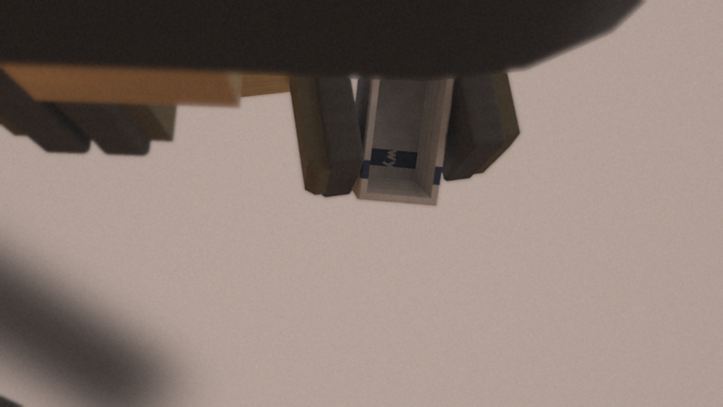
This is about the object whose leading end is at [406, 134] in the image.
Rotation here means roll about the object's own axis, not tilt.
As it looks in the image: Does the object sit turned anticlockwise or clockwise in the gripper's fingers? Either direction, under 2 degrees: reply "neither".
clockwise
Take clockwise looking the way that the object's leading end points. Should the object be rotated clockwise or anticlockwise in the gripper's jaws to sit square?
clockwise
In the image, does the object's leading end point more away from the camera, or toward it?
toward
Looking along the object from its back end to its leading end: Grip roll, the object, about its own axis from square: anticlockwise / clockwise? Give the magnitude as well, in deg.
12 degrees anticlockwise
